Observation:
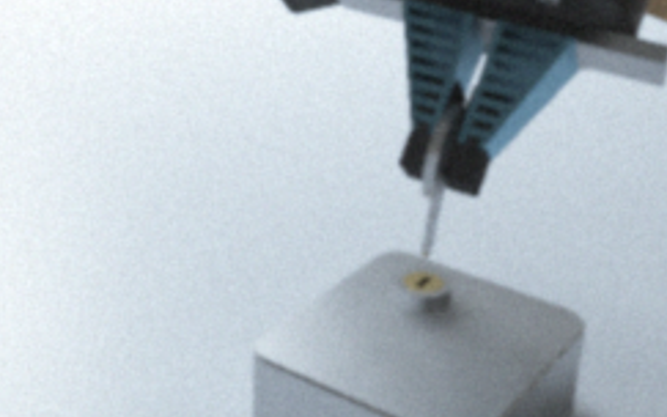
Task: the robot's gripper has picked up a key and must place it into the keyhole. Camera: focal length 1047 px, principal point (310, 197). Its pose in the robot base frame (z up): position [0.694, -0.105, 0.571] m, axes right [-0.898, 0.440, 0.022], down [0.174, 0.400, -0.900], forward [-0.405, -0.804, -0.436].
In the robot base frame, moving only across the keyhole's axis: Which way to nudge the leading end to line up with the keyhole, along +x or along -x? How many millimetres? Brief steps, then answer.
Move right ≈ -0.2 mm, along [-0.83, 0.56, 0.00]
Move to the far side ≈ 0.0 mm, along [-0.56, -0.83, 0.00]
x: -0.2 × -0.83 + 0.0 × -0.56 = 0.2 mm
Final answer: 0.2 mm +x

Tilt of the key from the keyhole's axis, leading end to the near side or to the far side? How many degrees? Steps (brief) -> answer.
If it were straight, the key would be seen about 61° from end-on
It's seen about 58° from end-on
Its top leans 61 - 58 = 3° to the near side, so its leading end points to the far side
Final answer: 3° to the far side

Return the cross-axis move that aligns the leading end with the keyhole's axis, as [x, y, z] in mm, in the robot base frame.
[0.2, -0.1, 0.0]

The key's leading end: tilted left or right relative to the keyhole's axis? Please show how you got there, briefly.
Leading end at (426, 255)
30 mm back along its center line: (443, 165)
If it were straight, that would be at (433, 161)
The difference has a component of 9.6 px right
At about 3.59 px/mm, that's 9.6 / 3.59 = 2.7 mm
Its top leans asin(2.7 / 30) = 5° that way, so its leading end points left
Final answer: left

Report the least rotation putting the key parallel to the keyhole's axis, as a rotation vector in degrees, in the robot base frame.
[6, 2, 0]

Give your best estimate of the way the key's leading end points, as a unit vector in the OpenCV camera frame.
[-0.10, 0.86, 0.50]

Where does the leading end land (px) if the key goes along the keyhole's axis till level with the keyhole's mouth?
(424, 282)

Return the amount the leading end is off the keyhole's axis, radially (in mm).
0.2
